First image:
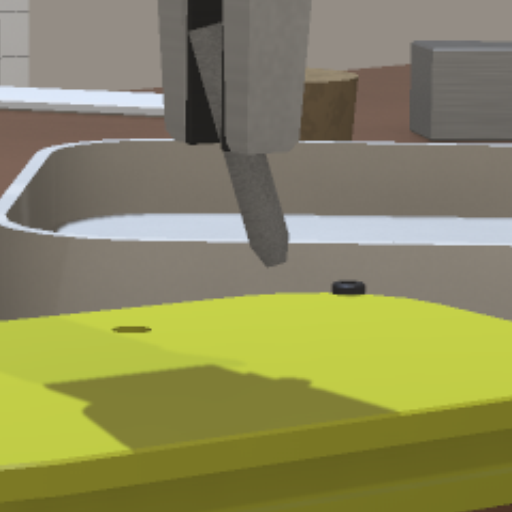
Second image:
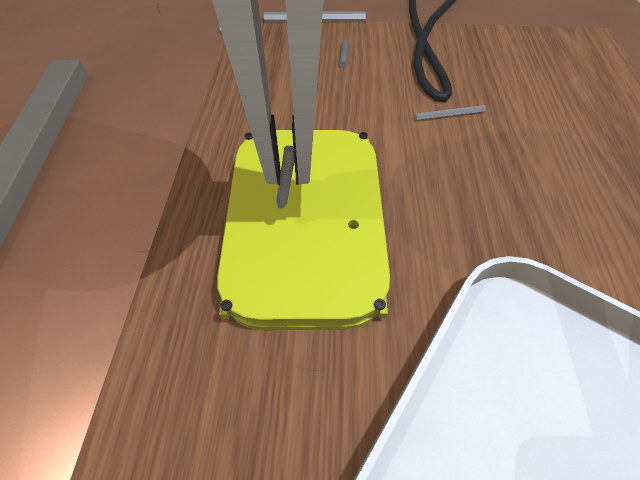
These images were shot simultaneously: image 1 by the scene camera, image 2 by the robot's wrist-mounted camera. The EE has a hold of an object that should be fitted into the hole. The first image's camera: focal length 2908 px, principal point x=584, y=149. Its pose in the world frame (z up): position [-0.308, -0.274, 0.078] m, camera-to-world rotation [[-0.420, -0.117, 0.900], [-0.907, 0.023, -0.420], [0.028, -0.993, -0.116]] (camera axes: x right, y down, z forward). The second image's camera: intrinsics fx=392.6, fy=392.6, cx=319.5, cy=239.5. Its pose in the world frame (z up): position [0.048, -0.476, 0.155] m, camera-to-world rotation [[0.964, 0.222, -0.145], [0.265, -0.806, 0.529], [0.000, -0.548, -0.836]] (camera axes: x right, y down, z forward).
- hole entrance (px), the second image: x=353, y=224
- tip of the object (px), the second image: x=280, y=206
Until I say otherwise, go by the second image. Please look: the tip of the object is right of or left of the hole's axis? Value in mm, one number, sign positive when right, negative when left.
-31.4
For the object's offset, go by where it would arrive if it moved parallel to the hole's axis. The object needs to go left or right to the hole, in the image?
Right
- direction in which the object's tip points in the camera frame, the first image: [0.26, 0.96, 0.10]
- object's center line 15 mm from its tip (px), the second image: x=285, y=177
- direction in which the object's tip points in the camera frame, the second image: [-0.19, 0.71, 0.68]
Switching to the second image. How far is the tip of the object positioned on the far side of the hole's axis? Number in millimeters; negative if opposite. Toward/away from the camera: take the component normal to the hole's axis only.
0.4
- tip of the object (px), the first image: x=276, y=264
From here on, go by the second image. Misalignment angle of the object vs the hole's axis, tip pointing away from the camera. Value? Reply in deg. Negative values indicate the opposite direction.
-13
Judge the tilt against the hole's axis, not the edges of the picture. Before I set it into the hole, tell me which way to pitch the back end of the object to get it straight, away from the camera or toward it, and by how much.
Toward the camera by 13°
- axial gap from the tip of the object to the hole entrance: 12.5 mm
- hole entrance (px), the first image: x=131, y=329
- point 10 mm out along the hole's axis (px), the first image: x=132, y=249
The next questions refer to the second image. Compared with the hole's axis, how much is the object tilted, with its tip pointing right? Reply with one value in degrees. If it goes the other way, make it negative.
-11
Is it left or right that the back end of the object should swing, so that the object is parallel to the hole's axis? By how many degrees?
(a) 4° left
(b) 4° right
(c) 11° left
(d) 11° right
c
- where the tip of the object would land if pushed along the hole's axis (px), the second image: x=283, y=224
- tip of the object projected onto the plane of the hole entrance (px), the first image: x=274, y=371
